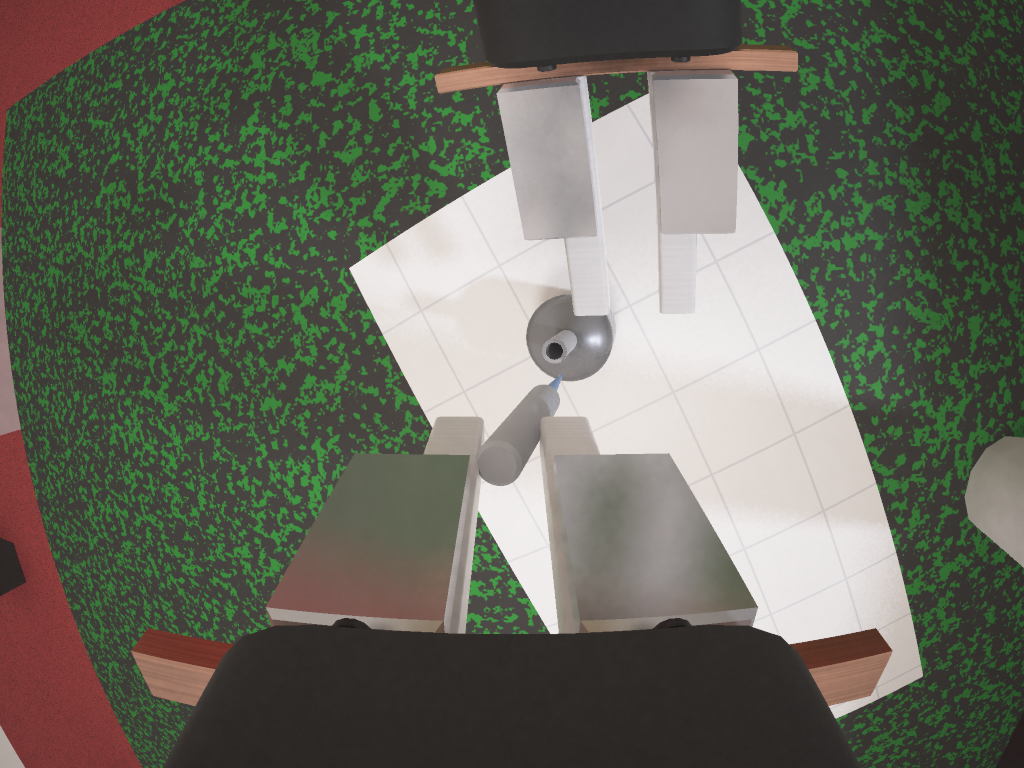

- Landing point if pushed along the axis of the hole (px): (565, 370)
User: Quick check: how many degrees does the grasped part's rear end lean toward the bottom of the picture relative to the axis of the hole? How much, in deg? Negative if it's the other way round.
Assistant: 1
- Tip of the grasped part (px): (561, 375)
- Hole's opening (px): (554, 351)
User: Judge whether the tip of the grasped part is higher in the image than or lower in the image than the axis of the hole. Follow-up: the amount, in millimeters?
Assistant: 7.8 mm lower
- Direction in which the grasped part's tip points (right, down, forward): [0.21, -0.19, 0.96]
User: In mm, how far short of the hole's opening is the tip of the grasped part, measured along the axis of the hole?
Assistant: Can't tell exactly from nearly end-on: probably 1 to 25 mm. A look from the side would help.
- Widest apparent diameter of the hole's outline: 17 px
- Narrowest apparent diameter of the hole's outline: 17 px
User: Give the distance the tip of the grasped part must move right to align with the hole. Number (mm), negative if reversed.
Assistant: -4.4
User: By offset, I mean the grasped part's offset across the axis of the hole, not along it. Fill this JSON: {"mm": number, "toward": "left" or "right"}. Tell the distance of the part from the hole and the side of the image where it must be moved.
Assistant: {"mm": 4.4, "toward": "left"}
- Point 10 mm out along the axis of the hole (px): (550, 354)
